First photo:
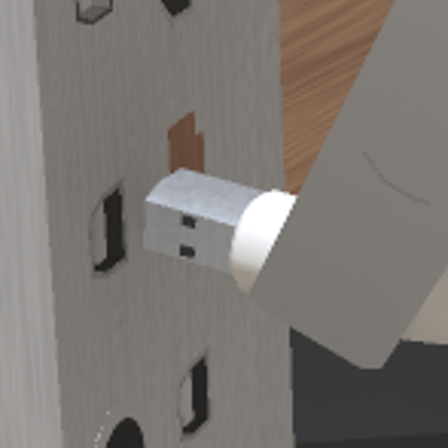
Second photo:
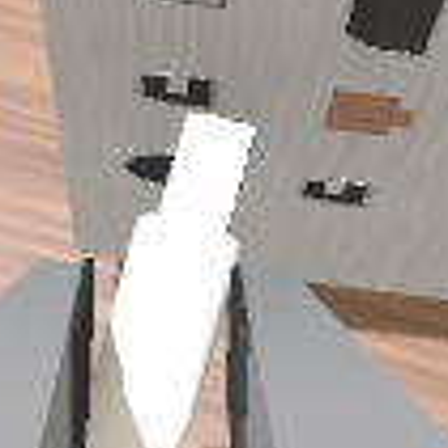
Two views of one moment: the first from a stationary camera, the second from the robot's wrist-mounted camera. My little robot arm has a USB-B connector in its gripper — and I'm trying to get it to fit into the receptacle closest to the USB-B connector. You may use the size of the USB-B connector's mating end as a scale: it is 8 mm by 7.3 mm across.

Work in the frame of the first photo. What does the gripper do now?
Swing the USB-B connector's tail end 8 degrees up in the image and 5 degrees away from the camera, pivoting on its tip. Shift the USB-B connector 3.0 mm down in the image and 4.5 mm towards the camera. Then push it straight in.
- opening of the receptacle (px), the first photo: [107, 233]
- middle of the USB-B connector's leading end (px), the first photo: [160, 212]
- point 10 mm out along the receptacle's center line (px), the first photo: [194, 244]
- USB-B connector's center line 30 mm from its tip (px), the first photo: [404, 283]
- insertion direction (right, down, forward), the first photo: [-0.96, -0.11, 0.27]
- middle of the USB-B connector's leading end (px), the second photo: [221, 125]
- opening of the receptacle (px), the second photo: [176, 90]
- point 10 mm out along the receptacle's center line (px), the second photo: [164, 176]
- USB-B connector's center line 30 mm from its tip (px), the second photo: [145, 390]
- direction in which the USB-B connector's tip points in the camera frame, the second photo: [0.27, -0.96, 0.12]
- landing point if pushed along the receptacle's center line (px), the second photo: [225, 93]
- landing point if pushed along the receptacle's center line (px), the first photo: [128, 208]
